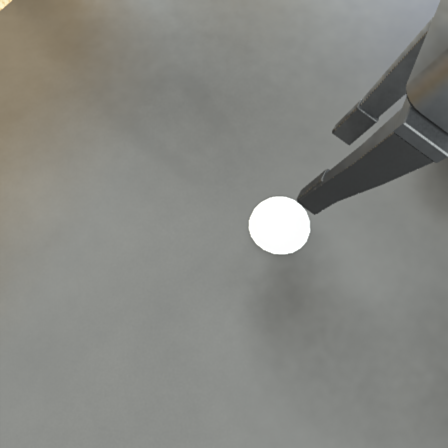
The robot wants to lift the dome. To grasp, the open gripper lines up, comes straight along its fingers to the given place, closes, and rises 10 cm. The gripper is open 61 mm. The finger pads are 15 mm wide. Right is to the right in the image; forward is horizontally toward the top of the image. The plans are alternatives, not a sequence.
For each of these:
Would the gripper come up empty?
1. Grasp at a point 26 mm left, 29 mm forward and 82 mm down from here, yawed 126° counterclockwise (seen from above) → Yes.
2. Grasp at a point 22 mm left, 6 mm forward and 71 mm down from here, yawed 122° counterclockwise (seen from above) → Yes.
